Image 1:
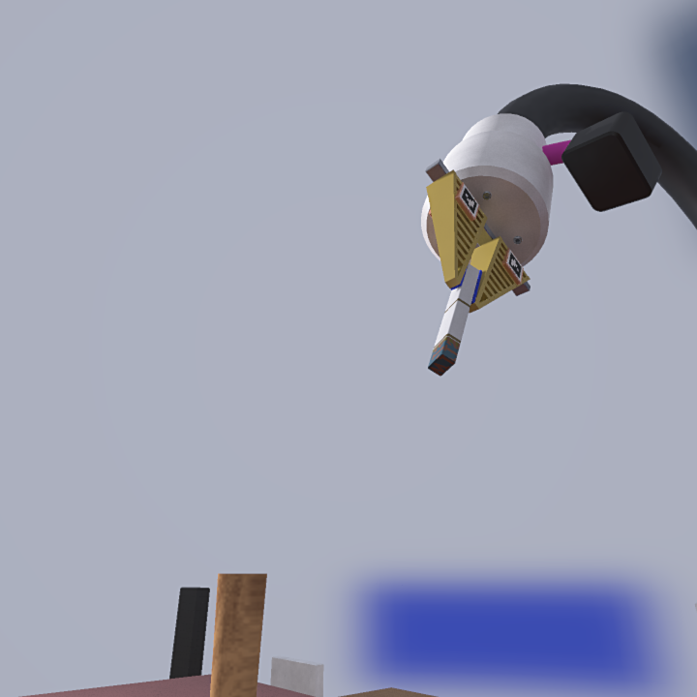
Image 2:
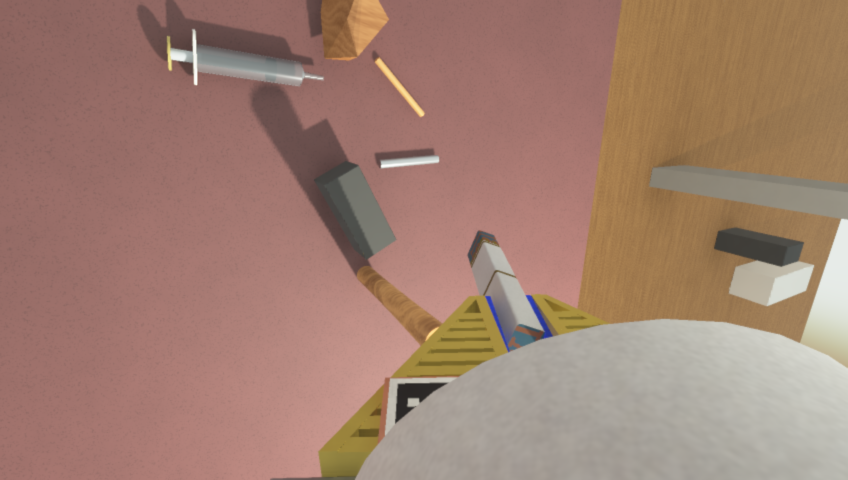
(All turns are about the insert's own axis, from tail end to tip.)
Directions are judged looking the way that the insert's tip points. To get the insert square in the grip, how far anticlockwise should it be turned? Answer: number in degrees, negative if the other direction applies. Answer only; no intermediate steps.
21

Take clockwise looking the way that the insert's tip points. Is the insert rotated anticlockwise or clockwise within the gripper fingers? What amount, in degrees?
clockwise, 21°

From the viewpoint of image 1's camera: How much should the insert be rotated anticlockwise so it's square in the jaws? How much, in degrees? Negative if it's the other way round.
-21
